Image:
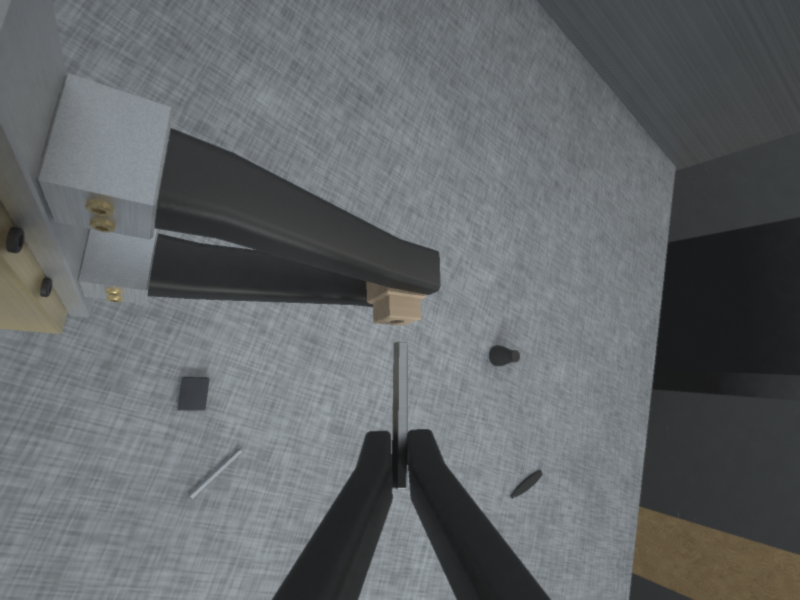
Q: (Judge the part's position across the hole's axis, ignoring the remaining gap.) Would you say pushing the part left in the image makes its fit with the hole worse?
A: No

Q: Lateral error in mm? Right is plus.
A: 1 mm

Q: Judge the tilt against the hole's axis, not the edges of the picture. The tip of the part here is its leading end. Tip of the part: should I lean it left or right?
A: Left.

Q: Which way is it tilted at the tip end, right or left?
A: right
